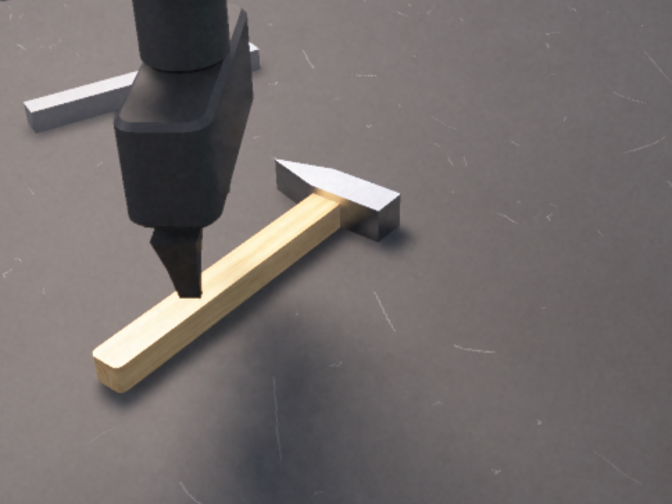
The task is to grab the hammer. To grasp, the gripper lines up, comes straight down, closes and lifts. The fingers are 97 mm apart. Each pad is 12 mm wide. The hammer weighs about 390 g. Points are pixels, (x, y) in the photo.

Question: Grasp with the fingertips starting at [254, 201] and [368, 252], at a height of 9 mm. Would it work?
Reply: Yes.
